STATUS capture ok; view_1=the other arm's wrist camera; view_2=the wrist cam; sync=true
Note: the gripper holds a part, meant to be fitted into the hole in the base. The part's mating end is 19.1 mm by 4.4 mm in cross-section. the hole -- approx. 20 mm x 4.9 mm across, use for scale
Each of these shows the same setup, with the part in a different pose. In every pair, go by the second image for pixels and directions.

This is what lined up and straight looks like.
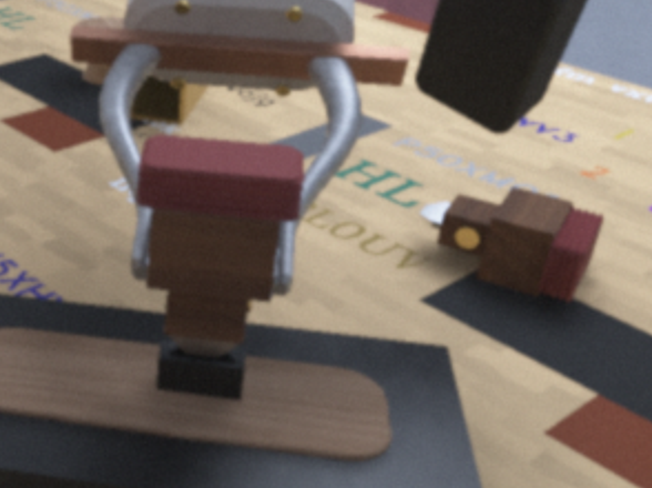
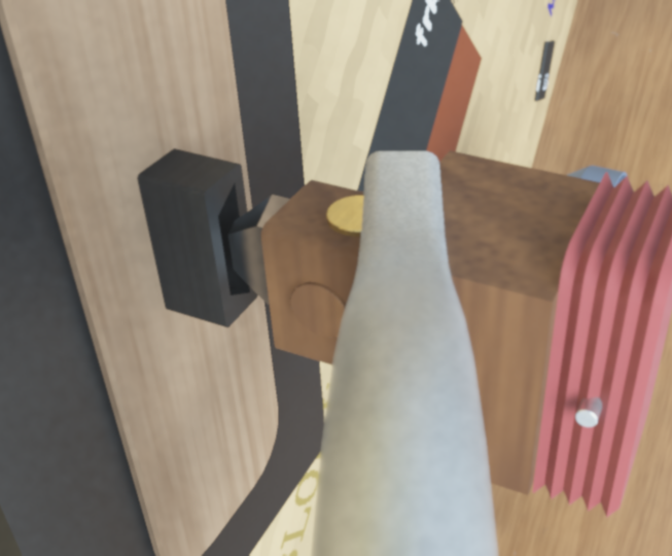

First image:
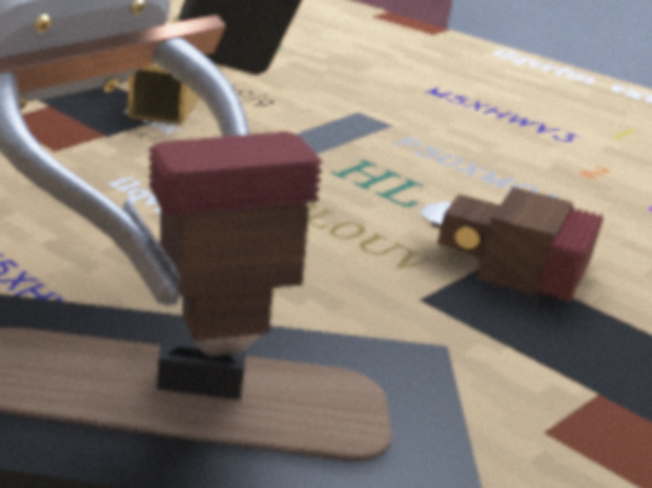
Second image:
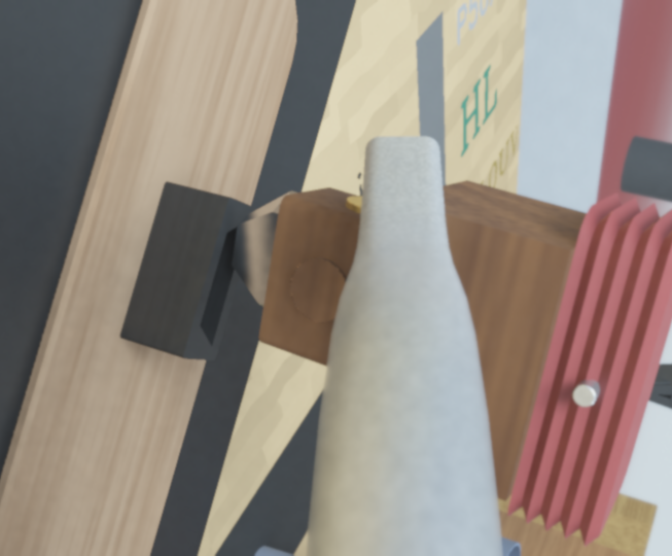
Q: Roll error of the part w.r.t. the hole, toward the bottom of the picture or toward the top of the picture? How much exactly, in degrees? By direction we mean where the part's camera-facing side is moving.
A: down, 19°

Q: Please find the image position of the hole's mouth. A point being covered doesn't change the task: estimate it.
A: [222, 281]

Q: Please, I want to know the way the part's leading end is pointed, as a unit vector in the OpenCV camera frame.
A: [-0.90, -0.29, 0.32]

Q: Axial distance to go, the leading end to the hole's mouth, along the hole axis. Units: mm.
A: 1 mm

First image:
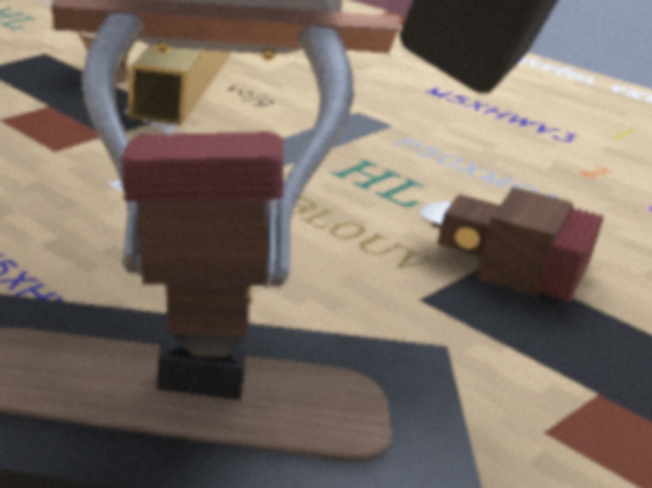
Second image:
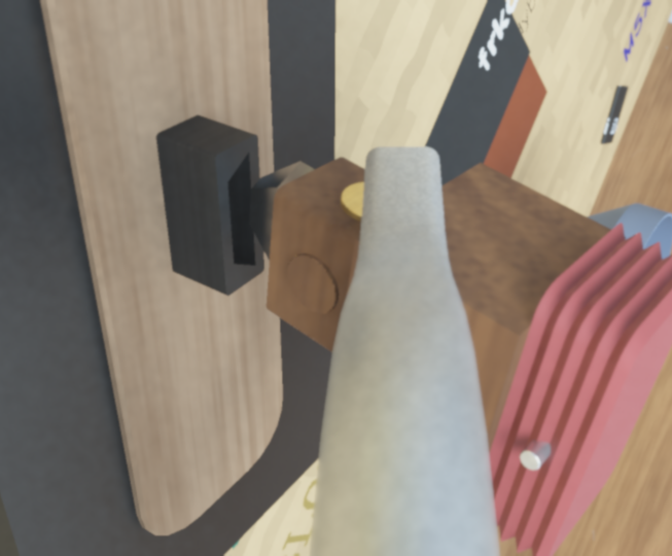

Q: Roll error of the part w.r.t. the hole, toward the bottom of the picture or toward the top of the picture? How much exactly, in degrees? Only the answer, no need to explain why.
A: 0°

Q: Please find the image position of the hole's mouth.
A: [241, 217]

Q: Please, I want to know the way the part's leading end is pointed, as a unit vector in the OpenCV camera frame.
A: [-0.80, -0.47, 0.37]

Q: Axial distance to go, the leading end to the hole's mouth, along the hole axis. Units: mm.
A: 1 mm
